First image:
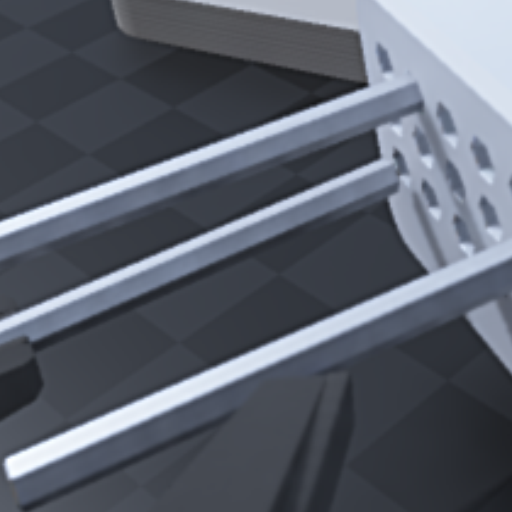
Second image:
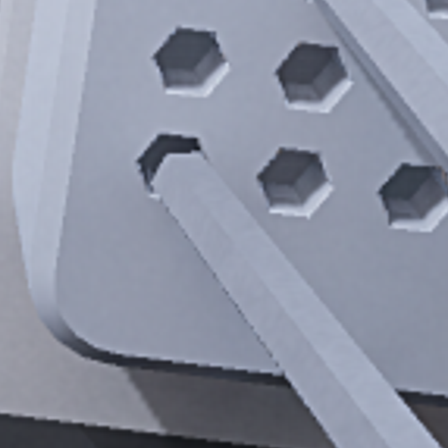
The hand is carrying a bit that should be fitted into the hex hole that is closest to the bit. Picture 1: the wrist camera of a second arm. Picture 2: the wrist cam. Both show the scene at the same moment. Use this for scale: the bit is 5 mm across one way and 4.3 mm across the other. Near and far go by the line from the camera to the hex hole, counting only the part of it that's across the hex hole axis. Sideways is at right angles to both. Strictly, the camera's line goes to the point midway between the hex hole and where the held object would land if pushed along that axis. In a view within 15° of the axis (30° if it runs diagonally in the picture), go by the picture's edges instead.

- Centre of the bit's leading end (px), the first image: (392, 174)
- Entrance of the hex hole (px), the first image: (401, 166)
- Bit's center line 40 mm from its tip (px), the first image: (108, 297)
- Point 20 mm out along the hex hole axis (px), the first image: (263, 221)
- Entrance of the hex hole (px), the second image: (174, 167)
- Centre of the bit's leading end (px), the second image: (182, 179)
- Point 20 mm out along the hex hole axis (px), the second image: (216, 273)
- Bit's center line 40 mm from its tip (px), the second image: (362, 416)
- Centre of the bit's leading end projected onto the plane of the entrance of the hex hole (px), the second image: (179, 172)
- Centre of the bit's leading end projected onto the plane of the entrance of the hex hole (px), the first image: (403, 170)

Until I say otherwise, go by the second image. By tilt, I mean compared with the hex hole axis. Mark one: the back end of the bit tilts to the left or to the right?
right

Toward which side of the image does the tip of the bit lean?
Left

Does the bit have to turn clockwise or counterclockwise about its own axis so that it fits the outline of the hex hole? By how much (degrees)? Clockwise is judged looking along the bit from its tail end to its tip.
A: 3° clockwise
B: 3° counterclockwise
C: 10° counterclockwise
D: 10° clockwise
D

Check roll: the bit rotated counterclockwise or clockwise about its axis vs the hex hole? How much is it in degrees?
Counterclockwise, 10°

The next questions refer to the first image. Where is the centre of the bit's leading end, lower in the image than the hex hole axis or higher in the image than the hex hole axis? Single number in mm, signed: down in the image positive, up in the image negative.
+0.5

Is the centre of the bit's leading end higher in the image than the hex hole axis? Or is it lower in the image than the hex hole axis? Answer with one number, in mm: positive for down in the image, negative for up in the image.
+0.5

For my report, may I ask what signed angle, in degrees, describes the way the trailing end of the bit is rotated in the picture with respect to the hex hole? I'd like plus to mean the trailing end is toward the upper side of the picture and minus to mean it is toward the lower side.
-2°

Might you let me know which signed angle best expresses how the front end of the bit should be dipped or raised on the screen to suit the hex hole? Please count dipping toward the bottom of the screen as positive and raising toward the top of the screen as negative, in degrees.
+2°

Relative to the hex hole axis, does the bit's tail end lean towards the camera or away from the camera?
Towards

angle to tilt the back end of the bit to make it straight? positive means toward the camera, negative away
-6°
